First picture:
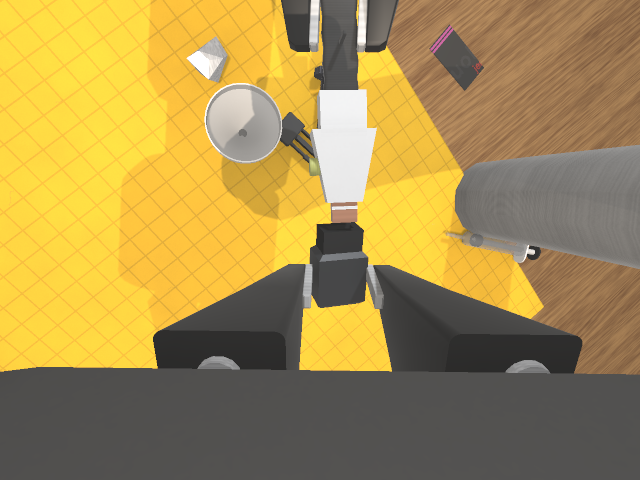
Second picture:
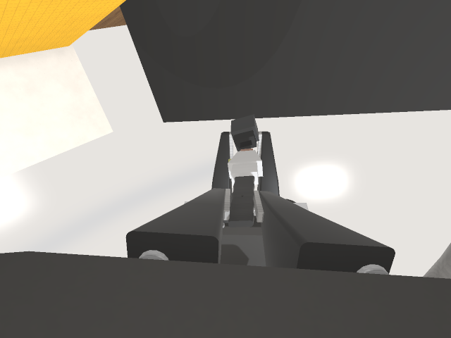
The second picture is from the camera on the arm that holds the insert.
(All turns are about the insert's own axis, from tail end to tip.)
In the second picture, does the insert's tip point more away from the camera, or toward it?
away
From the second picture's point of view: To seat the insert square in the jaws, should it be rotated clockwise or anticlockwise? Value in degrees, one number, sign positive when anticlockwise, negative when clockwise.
-10
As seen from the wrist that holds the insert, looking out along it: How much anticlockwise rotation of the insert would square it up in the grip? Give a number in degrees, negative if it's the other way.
-10
